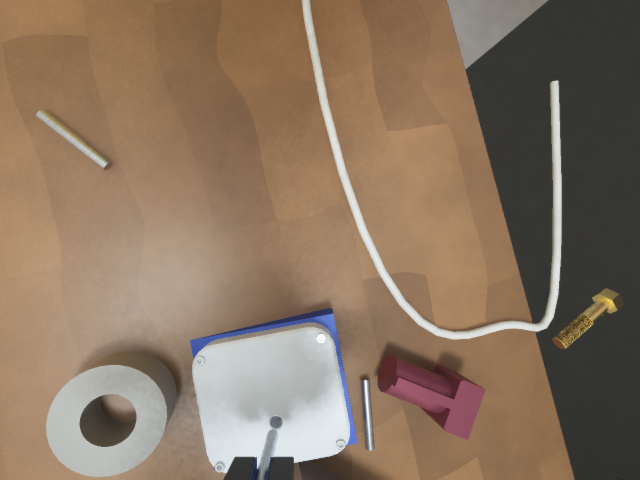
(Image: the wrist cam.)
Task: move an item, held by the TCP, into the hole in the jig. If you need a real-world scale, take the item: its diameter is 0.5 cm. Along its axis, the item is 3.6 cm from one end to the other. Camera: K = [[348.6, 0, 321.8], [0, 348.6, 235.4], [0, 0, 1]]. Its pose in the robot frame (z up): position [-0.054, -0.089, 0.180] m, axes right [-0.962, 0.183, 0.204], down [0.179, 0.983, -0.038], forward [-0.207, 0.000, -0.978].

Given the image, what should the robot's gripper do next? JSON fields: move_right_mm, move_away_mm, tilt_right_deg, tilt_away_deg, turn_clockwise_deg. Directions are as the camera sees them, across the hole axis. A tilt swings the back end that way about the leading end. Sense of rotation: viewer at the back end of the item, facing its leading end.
{"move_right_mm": 0.1, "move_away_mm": 0.2, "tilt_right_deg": 0, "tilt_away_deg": 0, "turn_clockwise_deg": 0}

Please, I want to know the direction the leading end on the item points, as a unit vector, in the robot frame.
[-0.21, 0.00, -0.98]

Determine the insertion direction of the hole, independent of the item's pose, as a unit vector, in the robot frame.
[-0.21, 0.00, -0.98]

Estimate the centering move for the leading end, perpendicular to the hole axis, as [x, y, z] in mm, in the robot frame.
[0.0, 0.3, 0.0]
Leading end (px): (272, 434)
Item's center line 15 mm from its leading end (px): (267, 457)
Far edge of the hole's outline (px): (274, 429)

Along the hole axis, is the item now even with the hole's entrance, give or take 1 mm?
No
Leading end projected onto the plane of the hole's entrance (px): (275, 422)
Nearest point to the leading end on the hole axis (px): (272, 435)
